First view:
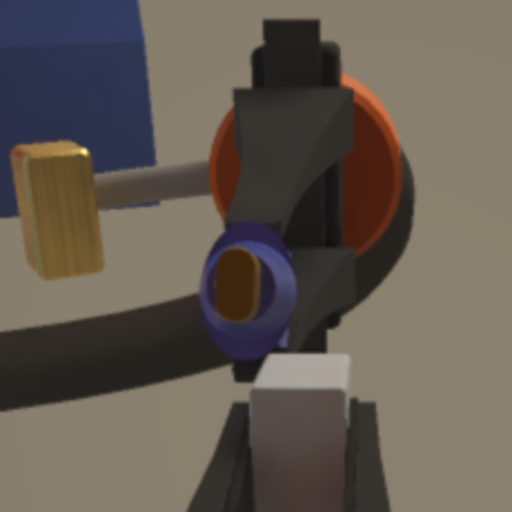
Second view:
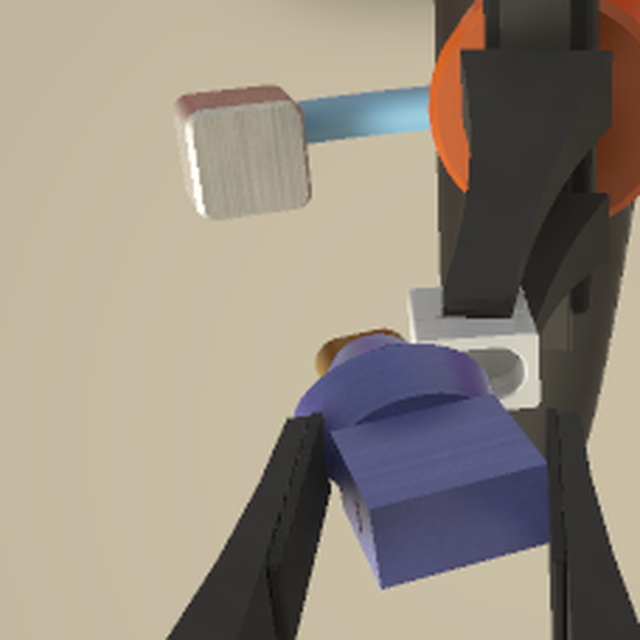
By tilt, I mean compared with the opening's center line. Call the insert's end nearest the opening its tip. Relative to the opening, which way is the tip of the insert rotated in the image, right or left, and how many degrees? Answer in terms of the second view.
Left, 12.6 degrees

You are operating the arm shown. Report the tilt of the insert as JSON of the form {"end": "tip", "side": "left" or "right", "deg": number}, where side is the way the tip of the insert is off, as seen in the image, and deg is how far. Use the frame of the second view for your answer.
{"end": "tip", "side": "left", "deg": 12.6}

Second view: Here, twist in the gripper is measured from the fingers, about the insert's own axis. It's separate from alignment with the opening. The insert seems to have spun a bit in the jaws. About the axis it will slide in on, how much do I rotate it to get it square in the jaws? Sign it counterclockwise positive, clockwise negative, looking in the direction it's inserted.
-3.1°

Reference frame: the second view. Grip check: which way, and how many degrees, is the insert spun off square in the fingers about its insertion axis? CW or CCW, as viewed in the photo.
CCW 3.1°

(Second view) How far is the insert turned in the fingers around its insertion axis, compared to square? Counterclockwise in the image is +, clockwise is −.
3.1°

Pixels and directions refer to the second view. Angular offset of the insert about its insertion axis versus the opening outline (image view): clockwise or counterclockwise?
counterclockwise

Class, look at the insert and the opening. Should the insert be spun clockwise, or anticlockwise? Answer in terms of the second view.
clockwise

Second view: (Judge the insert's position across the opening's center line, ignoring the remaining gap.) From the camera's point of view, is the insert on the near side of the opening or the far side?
The near side.

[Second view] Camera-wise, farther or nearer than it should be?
Nearer

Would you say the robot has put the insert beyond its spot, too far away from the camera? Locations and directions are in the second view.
No

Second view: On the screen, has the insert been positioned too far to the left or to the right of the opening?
It has been positioned too far to the left.
